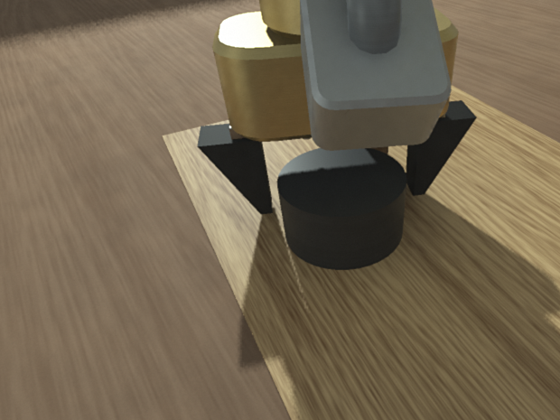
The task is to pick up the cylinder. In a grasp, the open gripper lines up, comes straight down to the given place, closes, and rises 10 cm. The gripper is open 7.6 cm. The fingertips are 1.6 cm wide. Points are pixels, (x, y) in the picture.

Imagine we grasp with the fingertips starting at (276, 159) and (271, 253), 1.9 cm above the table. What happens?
It slips out as the fingers close.
